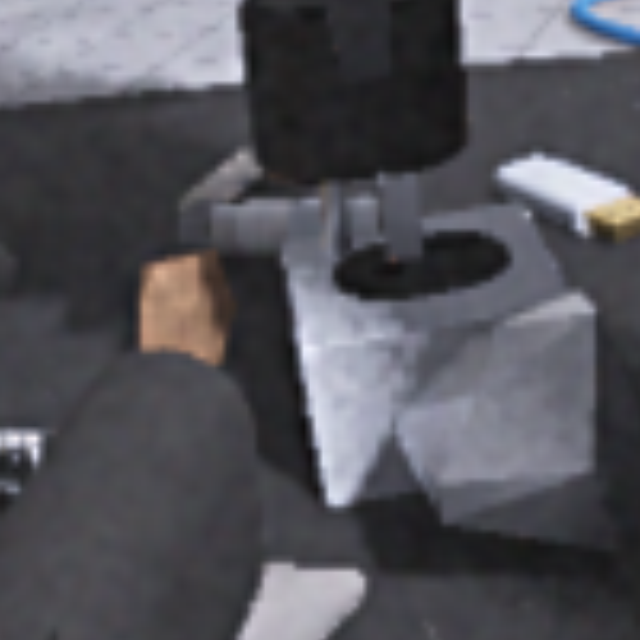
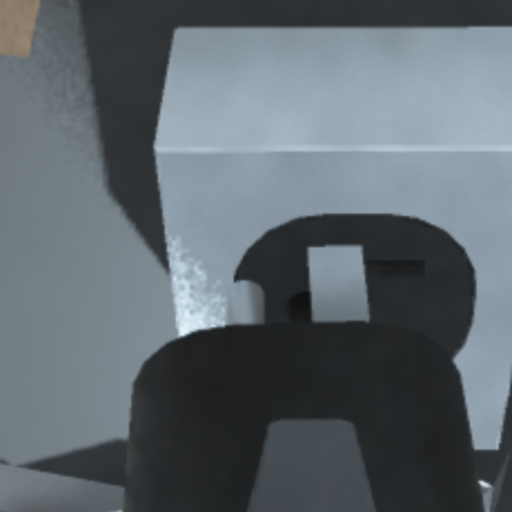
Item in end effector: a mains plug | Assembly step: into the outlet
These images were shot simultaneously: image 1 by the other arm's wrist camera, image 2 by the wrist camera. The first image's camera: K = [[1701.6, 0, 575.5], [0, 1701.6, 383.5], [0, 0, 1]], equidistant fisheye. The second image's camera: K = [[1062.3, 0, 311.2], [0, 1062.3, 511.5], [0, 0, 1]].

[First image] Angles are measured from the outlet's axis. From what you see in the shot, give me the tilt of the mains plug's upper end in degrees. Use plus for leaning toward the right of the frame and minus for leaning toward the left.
2.7°
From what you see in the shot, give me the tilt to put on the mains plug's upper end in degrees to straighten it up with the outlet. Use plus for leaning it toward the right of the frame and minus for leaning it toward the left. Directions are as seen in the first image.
-2.7°
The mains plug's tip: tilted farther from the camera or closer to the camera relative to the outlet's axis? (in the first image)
Farther
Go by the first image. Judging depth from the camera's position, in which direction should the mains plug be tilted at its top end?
Away from the camera's position
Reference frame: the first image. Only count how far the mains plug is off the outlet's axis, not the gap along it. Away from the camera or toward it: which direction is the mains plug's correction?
Toward the camera.
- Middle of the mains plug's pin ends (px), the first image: (371, 248)
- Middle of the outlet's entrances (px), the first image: (421, 264)
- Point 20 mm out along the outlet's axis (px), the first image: (406, 155)
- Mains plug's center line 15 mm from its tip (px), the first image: (363, 168)
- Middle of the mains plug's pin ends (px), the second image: (292, 291)
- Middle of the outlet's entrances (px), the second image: (353, 309)
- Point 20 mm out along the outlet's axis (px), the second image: (358, 419)
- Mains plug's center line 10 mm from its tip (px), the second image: (294, 348)
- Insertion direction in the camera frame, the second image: [0.00, -0.76, 0.65]
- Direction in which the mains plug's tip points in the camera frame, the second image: [-0.04, -0.80, 0.60]
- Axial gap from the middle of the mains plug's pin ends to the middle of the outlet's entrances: 2.6 mm
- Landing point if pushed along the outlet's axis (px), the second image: (292, 278)
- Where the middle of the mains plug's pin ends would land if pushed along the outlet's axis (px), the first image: (373, 261)
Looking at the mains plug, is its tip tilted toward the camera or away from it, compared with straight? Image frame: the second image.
toward
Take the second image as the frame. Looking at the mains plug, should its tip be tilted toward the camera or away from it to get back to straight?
away
